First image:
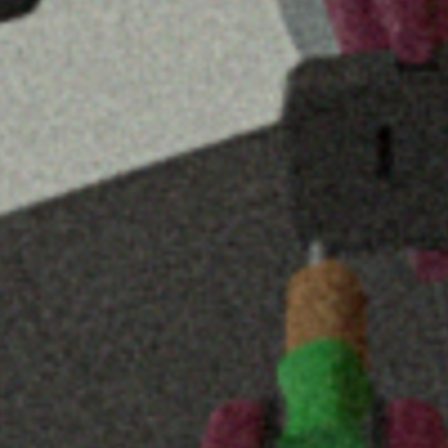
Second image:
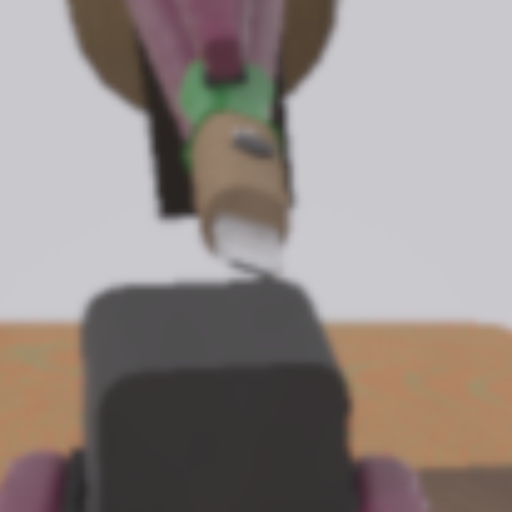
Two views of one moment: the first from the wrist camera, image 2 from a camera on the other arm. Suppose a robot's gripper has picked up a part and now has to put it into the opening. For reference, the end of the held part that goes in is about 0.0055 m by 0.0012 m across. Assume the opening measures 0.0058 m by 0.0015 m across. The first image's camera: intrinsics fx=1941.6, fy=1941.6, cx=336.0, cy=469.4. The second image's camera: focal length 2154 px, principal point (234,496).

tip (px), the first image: (327,258)
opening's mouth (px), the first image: (386,155)
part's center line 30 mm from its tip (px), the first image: (326,393)
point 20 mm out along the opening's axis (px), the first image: (389,211)
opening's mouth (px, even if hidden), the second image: (177,403)
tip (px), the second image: (252,269)
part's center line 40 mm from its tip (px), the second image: (228,109)
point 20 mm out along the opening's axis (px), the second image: (150,302)
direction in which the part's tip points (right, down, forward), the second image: [0.05, 0.49, -0.87]
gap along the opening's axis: 10.0 mm
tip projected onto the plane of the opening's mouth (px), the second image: (271,319)
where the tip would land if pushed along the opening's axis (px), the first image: (328,228)
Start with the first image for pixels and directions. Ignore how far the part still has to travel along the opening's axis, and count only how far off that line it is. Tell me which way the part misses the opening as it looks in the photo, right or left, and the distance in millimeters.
Left, 6.3 millimeters
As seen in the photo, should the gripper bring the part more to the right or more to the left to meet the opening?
It should bring it more to the right.
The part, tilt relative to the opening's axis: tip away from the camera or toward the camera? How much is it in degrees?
toward, 5 degrees
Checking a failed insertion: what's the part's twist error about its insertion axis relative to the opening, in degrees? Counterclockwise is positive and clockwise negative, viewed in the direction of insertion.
19°
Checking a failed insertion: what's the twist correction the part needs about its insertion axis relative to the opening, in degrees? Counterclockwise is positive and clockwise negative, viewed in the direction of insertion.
-19°
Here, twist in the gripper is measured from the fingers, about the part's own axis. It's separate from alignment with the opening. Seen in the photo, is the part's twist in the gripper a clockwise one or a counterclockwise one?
It's a counterclockwise twist.
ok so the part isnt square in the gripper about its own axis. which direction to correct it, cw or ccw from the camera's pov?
cw
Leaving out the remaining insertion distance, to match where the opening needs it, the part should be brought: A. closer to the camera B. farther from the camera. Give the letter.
A
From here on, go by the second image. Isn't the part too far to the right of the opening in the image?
Yes
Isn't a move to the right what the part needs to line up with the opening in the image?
No
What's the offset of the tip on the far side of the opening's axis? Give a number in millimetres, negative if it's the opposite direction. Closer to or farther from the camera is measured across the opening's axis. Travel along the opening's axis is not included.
-4.6
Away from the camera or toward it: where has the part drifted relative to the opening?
Toward it
